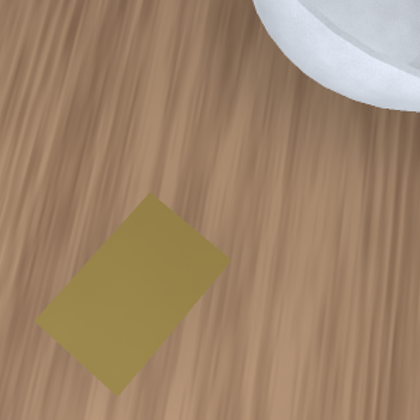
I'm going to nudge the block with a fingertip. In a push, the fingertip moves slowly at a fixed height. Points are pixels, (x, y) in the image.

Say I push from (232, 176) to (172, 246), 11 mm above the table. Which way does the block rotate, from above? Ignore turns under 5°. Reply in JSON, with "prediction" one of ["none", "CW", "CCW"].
{"prediction": "none"}
